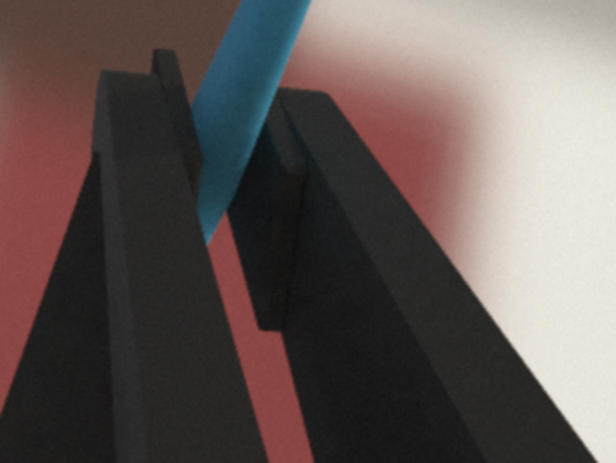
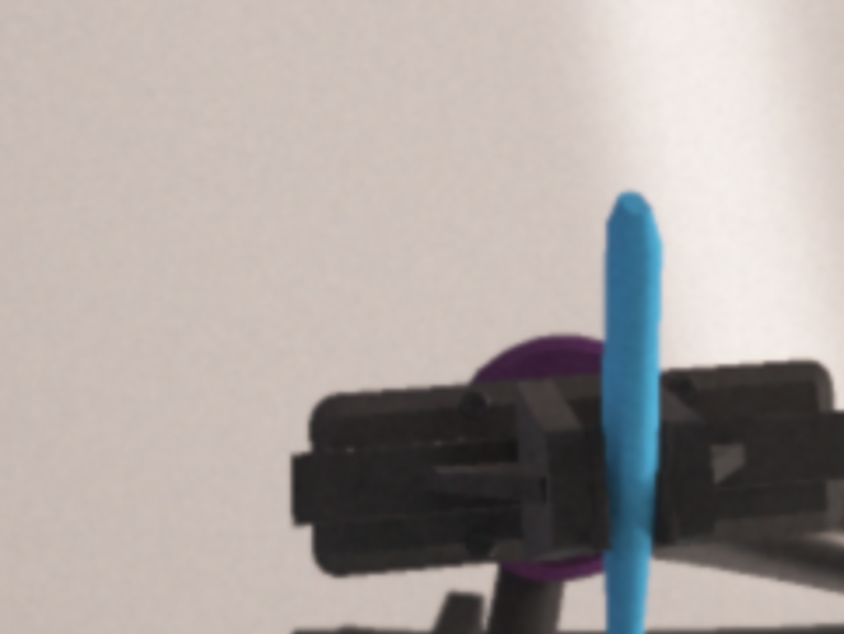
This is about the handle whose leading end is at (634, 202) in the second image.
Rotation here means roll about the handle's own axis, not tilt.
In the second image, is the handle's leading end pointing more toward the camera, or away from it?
toward
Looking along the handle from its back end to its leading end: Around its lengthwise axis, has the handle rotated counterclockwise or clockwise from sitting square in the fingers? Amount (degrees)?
clockwise, 13°
